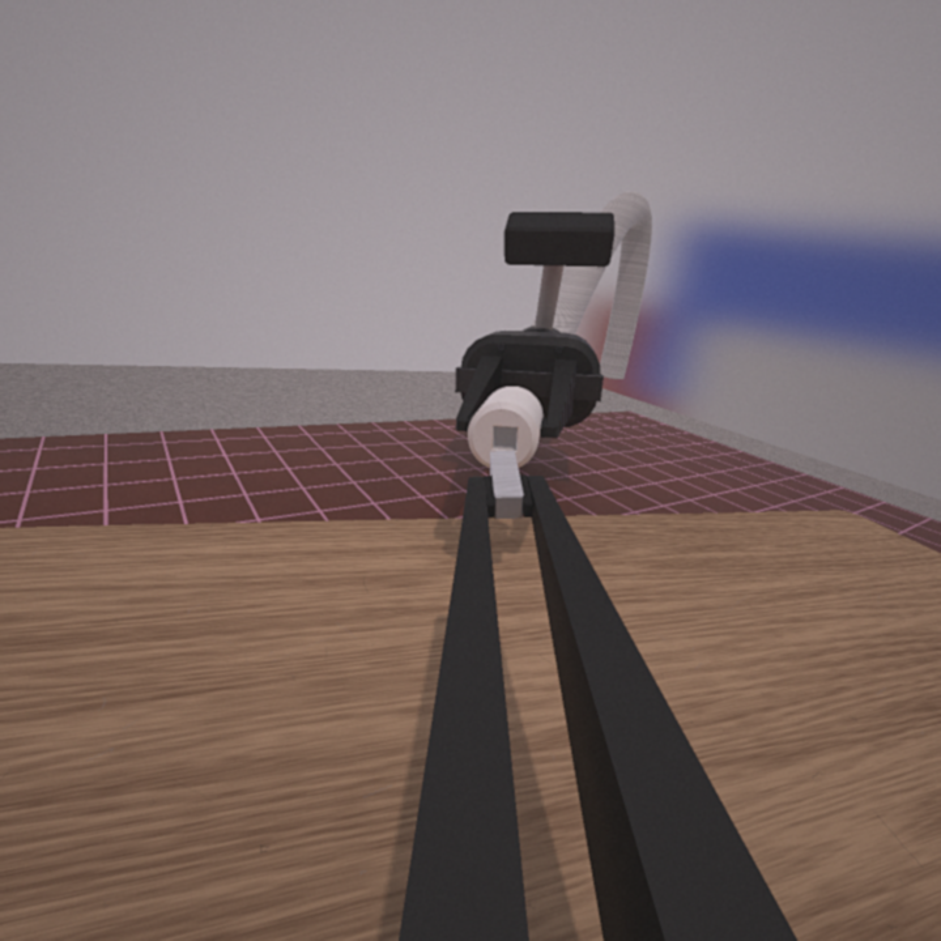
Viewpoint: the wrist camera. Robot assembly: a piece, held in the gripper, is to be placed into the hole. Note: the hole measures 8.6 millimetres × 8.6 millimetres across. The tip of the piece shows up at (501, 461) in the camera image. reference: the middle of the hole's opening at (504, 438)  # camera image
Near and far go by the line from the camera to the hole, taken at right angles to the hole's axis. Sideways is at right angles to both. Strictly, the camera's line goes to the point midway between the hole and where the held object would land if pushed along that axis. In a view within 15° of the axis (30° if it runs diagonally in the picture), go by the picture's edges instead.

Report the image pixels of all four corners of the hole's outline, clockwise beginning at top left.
(493, 426), (517, 428), (515, 451), (492, 449)
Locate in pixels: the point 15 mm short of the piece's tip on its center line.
(505, 486)
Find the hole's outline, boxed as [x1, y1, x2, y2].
[492, 426, 517, 451]
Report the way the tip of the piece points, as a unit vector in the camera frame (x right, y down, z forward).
[-0.02, -0.50, 0.87]
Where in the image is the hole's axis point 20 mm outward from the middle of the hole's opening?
(497, 454)
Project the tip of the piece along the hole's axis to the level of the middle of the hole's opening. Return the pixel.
(511, 439)
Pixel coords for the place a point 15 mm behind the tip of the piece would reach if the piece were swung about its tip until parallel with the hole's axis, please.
(495, 477)
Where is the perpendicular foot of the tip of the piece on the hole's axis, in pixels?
(494, 460)
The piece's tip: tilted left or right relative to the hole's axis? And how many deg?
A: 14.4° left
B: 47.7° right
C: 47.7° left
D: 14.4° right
A
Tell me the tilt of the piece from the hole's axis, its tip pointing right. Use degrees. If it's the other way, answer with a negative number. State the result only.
-14.4
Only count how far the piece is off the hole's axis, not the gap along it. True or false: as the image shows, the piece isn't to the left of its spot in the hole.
True
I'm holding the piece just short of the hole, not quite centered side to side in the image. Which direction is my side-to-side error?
Rightward.
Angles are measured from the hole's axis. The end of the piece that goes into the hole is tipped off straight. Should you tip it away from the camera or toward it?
away
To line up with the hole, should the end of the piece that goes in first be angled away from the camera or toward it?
away
